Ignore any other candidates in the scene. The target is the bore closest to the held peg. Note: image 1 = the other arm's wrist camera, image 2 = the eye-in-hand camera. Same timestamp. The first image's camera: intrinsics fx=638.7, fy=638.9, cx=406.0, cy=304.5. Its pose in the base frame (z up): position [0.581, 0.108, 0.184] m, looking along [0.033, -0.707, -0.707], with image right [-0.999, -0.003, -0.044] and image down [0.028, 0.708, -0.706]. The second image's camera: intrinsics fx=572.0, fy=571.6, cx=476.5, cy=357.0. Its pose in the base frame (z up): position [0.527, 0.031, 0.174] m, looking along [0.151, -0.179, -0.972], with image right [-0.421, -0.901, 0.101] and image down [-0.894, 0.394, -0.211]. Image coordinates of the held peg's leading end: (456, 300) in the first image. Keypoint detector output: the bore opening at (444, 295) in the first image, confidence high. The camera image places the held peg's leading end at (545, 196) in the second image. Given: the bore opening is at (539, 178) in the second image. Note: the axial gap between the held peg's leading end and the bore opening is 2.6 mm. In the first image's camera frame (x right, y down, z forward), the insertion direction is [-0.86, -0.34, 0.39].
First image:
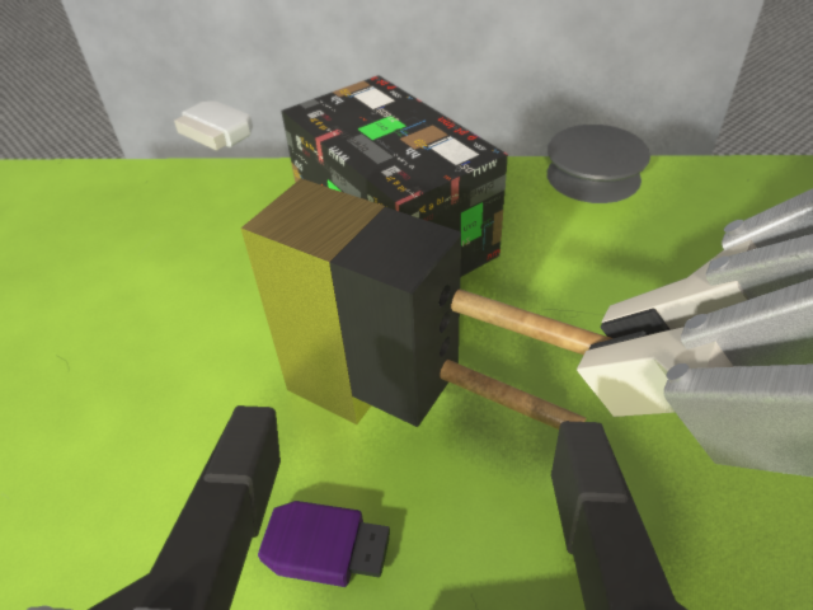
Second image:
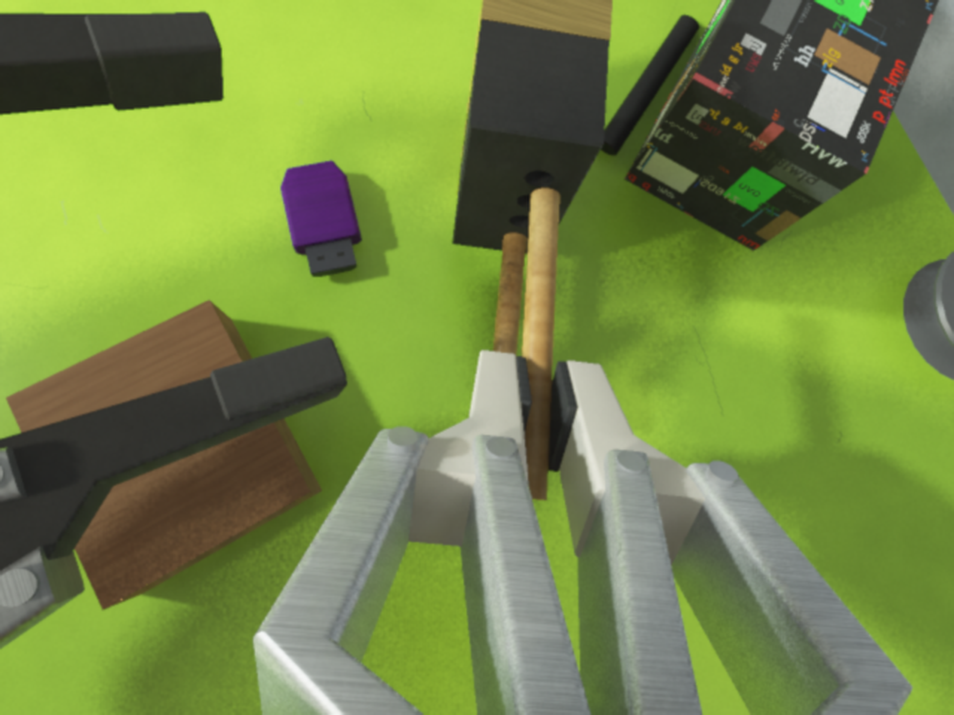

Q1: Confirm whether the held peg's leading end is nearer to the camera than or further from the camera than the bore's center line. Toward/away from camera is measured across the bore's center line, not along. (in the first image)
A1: Further

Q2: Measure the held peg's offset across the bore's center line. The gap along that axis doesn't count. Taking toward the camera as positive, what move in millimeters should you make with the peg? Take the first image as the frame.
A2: 3 mm

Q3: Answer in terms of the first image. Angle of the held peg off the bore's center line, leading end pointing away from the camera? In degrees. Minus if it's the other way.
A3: 1

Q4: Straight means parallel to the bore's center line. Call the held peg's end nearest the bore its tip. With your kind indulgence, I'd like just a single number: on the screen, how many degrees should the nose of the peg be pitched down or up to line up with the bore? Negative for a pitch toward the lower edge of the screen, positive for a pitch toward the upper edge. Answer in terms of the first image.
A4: +2°

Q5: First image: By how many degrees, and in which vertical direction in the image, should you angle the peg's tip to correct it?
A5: 2° up
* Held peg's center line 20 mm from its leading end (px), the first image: (523, 321)
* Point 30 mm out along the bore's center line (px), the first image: (545, 333)
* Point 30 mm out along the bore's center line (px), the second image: (528, 305)
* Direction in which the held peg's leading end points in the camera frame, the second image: [0.07, -0.96, 0.25]
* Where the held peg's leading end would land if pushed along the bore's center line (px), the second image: (546, 185)
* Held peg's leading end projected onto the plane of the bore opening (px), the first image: (448, 296)
